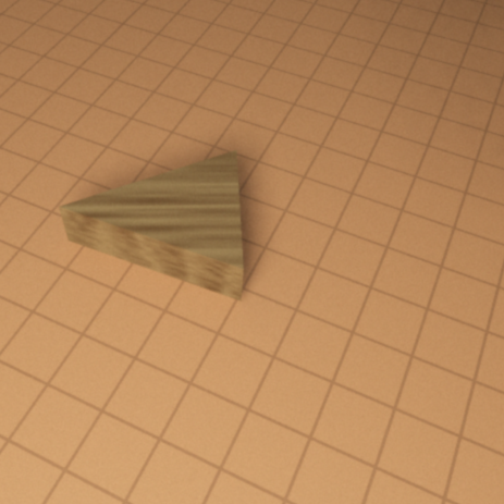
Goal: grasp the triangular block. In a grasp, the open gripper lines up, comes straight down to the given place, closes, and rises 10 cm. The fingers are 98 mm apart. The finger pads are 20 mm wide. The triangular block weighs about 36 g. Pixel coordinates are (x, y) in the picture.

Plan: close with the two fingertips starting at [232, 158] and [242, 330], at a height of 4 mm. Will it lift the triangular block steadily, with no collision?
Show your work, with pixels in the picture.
Way in: clear.
The fingers overlap it by 19 mm from their tips.
Width at the pads: 66 mm
Once gripped, the pads press on it head-on.
Weight: about 36 g
Center of mass: [180, 223], 23 mm horizontally from the middle of where it's gripped
The pads can hold that.
Answer: Yes.
